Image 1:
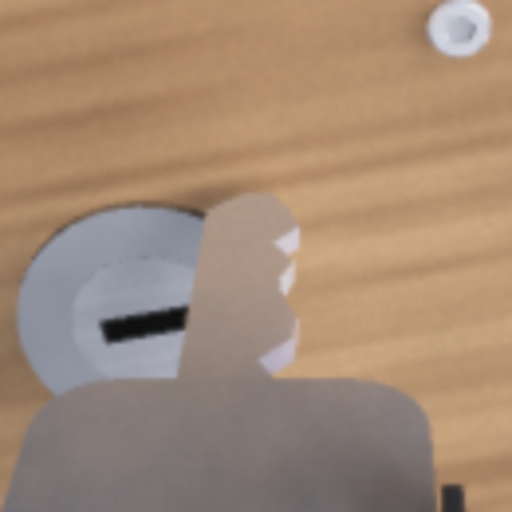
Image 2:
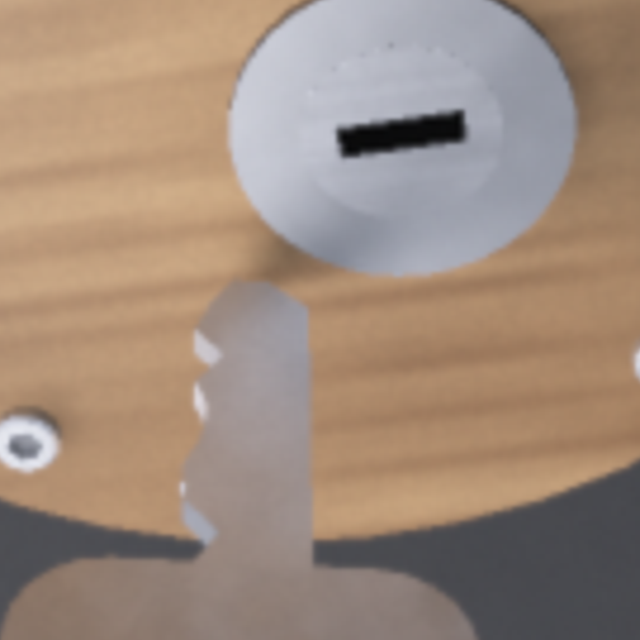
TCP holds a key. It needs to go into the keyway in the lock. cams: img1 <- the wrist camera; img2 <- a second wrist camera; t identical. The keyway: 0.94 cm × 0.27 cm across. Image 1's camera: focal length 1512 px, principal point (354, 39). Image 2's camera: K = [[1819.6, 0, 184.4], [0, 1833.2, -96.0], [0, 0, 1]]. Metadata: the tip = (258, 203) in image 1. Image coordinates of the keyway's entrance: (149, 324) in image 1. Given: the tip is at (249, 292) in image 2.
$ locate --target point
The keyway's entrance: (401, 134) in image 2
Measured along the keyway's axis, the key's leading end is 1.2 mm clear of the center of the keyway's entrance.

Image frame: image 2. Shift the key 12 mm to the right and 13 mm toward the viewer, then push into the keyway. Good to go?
Not yet. Twist the key 12° anticlockwise, as seen from its tail end. Then make that move, and push it straight in.
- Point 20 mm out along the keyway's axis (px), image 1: (119, 460)
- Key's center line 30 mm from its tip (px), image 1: (234, 407)
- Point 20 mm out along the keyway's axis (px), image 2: (419, 307)
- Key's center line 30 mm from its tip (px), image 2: (240, 600)
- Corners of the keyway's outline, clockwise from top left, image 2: (334, 127), (463, 109), (468, 140), (340, 158)
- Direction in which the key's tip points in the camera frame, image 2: [0.05, -0.43, 0.90]
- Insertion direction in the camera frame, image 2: [0.05, -0.43, 0.90]
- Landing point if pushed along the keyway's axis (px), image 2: (250, 282)
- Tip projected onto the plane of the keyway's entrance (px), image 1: (259, 197)

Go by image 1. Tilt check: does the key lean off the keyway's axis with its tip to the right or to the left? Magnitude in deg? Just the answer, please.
0°
